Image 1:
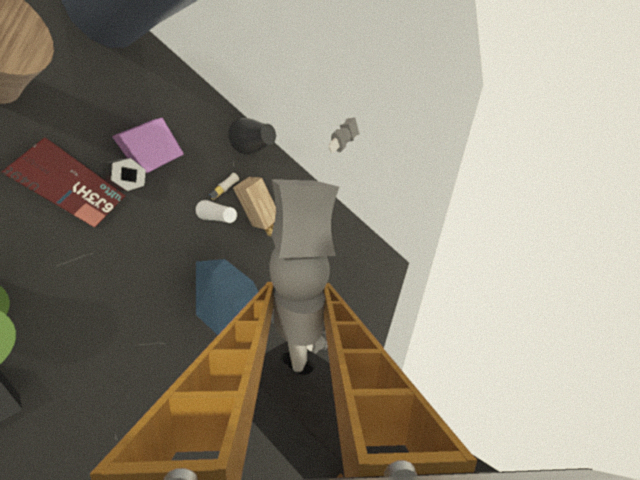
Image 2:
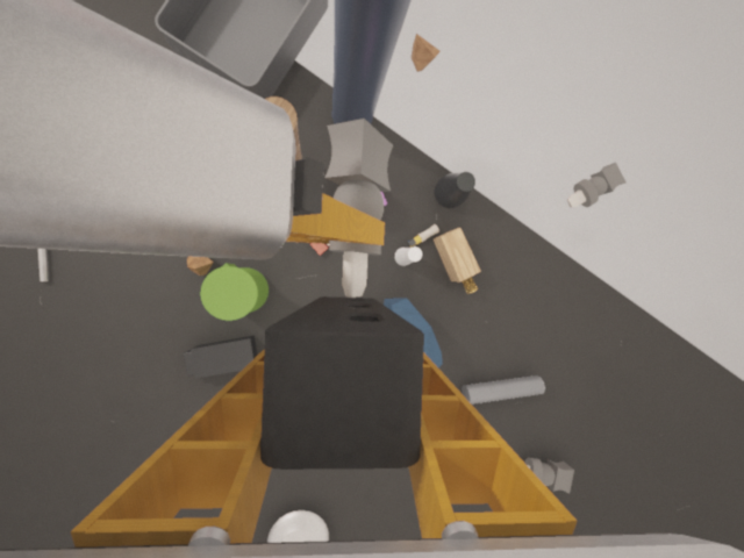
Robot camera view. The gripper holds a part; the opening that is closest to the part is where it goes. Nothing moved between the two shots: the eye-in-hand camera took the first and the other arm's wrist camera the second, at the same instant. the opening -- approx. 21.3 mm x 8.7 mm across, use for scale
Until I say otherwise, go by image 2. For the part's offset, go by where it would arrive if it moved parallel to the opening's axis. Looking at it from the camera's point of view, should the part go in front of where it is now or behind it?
behind
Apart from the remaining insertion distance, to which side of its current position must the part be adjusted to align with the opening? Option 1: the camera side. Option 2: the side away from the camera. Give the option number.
2
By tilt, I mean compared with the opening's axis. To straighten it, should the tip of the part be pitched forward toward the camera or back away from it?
The tip should be pitched forward toward the camera.
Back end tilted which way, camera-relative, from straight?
Toward the camera.
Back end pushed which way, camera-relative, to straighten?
Away from the camera.
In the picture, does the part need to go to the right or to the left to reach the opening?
It needs to go to the right.
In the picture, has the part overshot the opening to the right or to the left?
It has overshot to the left.
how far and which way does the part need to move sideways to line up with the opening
1.6 mm right
